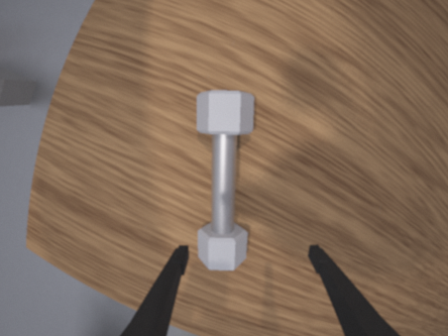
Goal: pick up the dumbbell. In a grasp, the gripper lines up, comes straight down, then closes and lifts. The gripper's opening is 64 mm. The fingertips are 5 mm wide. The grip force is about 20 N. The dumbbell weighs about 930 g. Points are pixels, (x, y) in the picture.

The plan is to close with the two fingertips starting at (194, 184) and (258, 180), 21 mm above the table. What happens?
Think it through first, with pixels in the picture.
Way in: clear.
The fingers overlap it by 15 mm from their tips.
Width at the pads: 24 mm
Once gripped, the pads press on it about 5° from head-on.
Weight: about 930 g
Center of mass: (223, 183), 1 mm horizontally from the middle of where it's gripped
The pads can hold that.
Answer: It's held firmly, and lifts cleanly.
